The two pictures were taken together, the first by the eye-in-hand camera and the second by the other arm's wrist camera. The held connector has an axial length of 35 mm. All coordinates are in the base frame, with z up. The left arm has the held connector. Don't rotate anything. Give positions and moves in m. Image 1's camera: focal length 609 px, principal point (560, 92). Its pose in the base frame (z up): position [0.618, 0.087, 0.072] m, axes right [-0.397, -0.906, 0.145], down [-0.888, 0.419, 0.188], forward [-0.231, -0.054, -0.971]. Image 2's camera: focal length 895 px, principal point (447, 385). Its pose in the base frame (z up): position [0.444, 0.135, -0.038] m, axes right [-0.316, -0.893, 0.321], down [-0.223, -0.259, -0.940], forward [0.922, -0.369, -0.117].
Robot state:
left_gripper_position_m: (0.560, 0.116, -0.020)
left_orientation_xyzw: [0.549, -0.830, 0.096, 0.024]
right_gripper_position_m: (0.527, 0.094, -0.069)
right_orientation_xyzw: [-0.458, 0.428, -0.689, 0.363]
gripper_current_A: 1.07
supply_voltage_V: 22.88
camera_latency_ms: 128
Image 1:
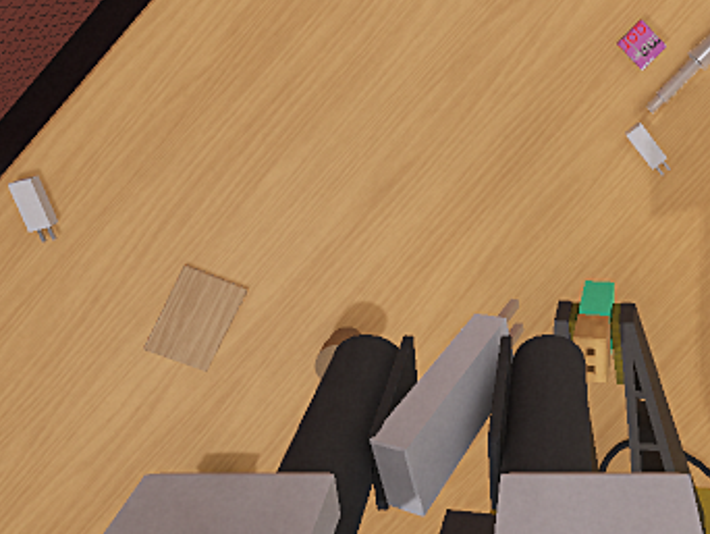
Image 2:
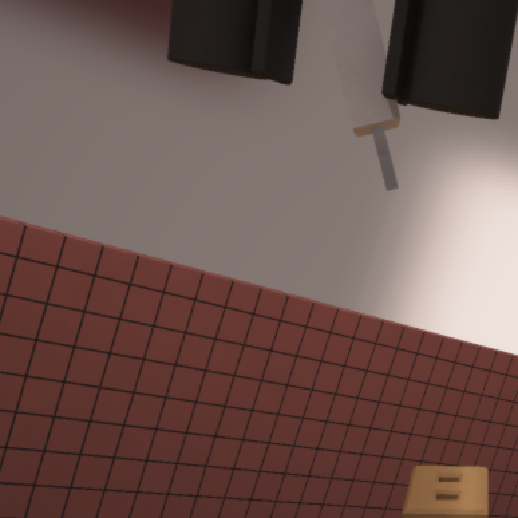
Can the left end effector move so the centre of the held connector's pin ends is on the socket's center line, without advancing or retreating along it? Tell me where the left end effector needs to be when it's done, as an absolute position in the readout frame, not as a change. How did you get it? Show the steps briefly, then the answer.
Now at (0.560, 0.116, -0.020)
Move by (-0.036, 0.004, -0.001)
x: 0.560 - 0.036 = 0.524
y: 0.116 + 0.004 = 0.120
z: -0.020 - 0.001 = -0.021
Final answer: (0.524, 0.120, -0.021)
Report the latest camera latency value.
128 ms
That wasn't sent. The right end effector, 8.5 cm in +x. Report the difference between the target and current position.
(0.085, 0.000, 0.000)
